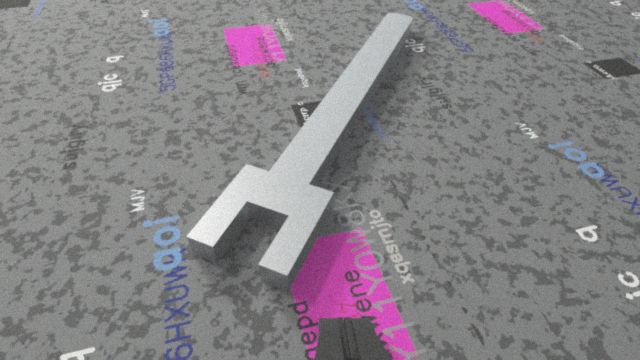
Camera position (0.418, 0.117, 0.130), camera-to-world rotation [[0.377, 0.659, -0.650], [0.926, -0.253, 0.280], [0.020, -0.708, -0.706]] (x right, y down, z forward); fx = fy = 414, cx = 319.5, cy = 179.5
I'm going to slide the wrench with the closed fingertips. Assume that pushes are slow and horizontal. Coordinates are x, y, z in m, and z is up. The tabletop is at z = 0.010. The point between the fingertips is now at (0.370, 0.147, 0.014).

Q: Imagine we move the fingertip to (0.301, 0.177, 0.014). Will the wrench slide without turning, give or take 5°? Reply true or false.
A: true

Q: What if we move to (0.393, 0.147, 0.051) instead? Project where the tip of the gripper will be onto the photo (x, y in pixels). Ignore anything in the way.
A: (404, 345)

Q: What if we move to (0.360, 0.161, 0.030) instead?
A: (378, 253)

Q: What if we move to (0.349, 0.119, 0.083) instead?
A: (190, 111)
